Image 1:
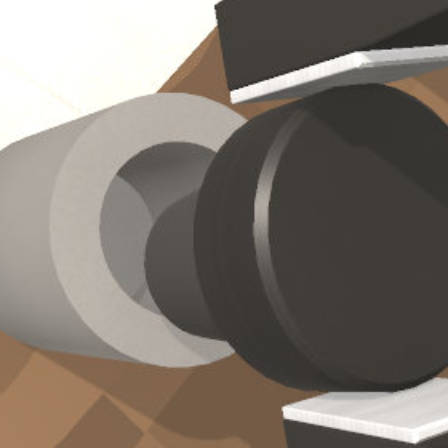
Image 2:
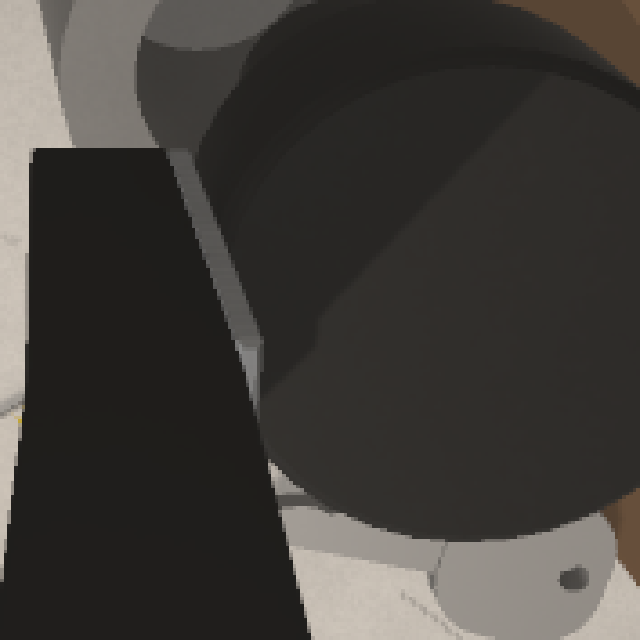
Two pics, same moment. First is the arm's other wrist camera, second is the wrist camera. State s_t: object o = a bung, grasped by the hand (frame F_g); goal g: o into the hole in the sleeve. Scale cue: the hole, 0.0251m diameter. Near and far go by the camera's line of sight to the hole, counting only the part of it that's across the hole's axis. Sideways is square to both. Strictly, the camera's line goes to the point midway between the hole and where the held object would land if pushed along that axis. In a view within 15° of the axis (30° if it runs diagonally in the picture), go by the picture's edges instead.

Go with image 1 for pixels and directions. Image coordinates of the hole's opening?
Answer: (184, 230)

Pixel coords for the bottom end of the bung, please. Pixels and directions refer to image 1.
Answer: (210, 265)

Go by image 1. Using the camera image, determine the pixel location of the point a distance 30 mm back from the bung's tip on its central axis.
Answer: (345, 243)

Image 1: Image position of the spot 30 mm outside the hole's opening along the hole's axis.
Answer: (297, 218)

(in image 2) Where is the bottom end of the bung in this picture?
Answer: (349, 105)

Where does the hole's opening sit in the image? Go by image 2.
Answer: (273, 71)

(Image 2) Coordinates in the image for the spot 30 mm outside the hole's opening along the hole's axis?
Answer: (364, 230)

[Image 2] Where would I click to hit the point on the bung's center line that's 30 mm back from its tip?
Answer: (443, 255)

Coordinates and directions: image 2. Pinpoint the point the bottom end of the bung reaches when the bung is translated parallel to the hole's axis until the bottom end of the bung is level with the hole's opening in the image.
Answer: (329, 75)

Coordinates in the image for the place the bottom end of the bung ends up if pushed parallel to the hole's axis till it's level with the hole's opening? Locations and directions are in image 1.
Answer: (187, 266)

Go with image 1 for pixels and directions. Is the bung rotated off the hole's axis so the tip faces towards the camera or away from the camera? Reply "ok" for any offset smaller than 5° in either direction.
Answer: ok

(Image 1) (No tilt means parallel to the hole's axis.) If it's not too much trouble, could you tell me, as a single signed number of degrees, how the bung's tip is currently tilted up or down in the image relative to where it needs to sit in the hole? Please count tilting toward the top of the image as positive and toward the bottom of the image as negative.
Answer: -4°

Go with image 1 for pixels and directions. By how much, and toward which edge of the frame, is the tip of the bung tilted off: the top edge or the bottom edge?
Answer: 4° toward the bottom edge

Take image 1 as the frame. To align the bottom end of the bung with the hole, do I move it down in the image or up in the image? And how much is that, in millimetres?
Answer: Up, 5.1 mm

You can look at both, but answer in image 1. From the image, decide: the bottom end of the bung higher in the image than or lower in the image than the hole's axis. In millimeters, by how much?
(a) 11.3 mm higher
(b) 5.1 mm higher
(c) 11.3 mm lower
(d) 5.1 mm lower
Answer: d

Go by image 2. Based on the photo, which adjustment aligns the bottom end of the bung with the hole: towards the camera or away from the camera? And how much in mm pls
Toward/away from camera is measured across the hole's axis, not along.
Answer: Towards, 3.1 mm

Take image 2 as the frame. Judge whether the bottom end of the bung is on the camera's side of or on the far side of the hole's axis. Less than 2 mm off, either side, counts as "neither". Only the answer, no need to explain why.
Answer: Far side

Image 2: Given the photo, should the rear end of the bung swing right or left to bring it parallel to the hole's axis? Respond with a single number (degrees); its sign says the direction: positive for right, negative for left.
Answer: 1
